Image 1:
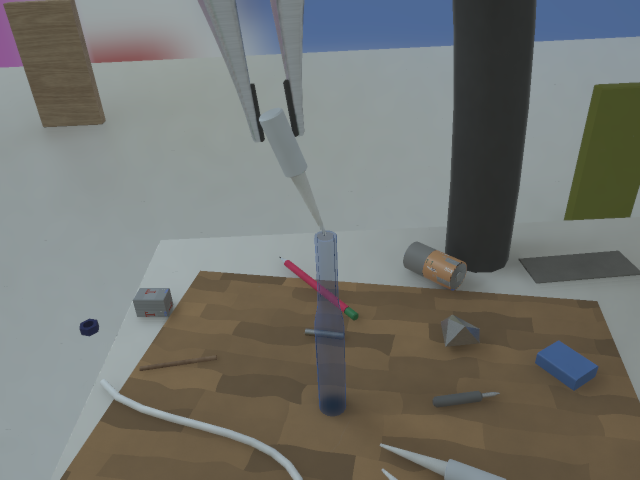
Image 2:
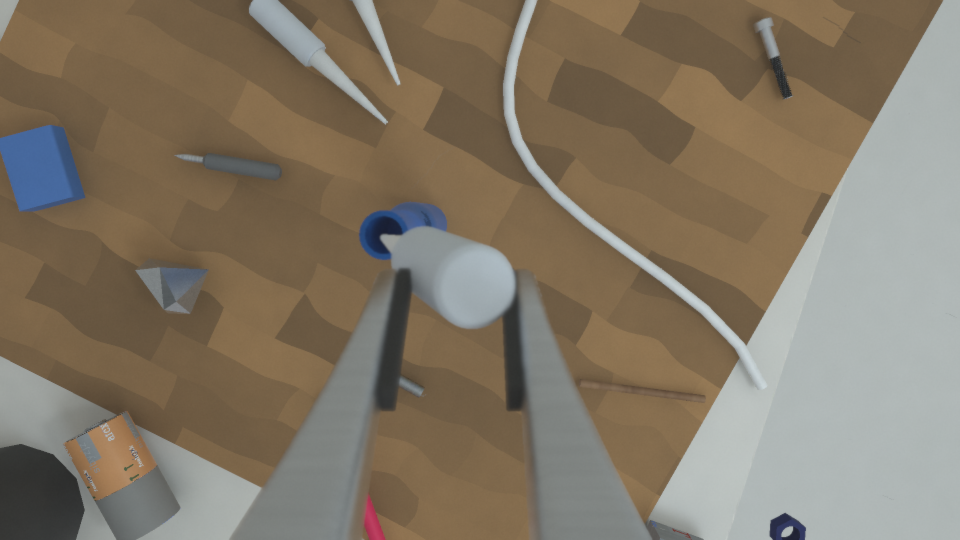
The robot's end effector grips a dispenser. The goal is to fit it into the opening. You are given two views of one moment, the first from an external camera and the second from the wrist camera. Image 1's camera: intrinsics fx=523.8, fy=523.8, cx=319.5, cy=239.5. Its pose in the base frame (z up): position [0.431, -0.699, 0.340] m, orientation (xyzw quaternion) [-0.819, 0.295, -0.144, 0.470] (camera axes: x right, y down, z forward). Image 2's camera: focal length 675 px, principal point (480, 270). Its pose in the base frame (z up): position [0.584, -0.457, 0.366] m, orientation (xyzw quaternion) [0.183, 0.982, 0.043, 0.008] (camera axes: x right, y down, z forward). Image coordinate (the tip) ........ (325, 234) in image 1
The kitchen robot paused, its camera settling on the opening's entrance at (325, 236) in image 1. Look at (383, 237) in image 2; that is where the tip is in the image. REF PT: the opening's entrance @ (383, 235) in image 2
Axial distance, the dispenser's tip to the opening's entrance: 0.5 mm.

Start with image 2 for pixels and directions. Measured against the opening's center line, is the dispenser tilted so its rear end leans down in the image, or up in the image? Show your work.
Tip at (383, 237)
50 mm back along its center line: (423, 259)
If it were straight, that would be at (352, 246)
The difference has a component of 13.3 px down in the image
At about 4.36 px/mm, that's 13.3 / 4.36 = 3.1 mm
Its rear end leans asin(3.1 / 50) = 4° that way, so its tip points up in the image
Answer: Down
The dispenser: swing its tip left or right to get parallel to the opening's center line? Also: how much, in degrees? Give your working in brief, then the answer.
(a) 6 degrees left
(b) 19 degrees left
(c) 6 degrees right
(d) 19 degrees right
Tip at (383, 237)
50 mm back along its center line: (423, 259)
If it were straight, that would be at (352, 246)
The difference has a component of 69.3 px right
At about 4.37 px/mm, that's 69.3 / 4.37 = 15.9 mm
Its rear end leans asin(15.9 / 50) = 19° that way, so its tip points left
Answer: d
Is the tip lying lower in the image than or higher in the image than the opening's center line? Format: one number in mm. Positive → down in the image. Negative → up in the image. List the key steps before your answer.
Tip at (383, 237), opening at (383, 235)
Gap along the axis ≈ 0.5 mm
Pushed straight in, it lands at (383, 237)
Its miss has a component of 2.5 px down in the image
Scale that way ≈ 3.32 px/mm
Offset = 2.5 / 3.32 = 0.8 mm
Answer: 0.8
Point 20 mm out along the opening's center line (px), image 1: (324, 209)
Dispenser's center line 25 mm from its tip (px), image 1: (311, 204)
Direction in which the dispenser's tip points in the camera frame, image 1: [0.36, 0.78, 0.51]
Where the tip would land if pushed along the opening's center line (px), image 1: (325, 235)
